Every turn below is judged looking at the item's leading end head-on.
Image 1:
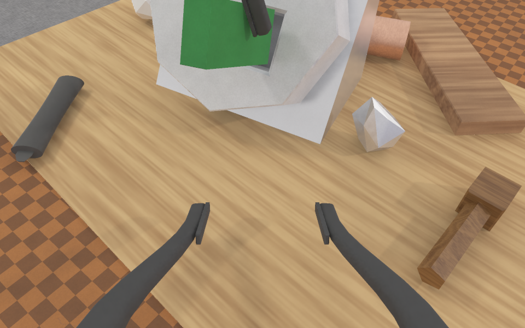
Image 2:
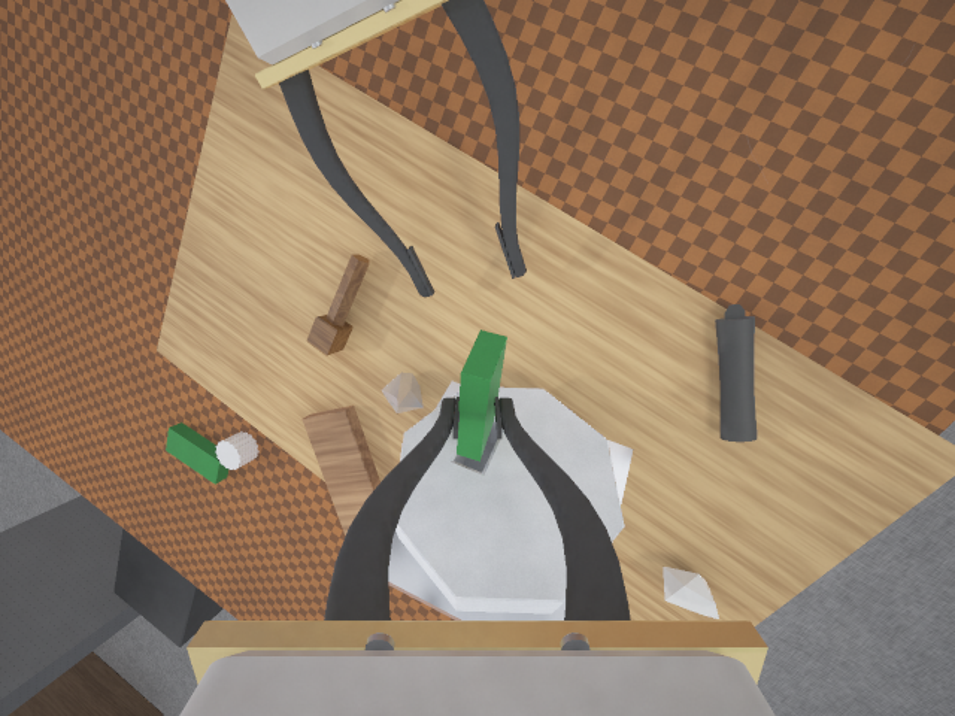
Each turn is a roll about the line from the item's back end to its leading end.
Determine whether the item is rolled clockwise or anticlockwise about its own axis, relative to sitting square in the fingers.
anticlockwise

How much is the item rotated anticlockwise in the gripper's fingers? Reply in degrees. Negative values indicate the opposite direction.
17

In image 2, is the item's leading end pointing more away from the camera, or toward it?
away
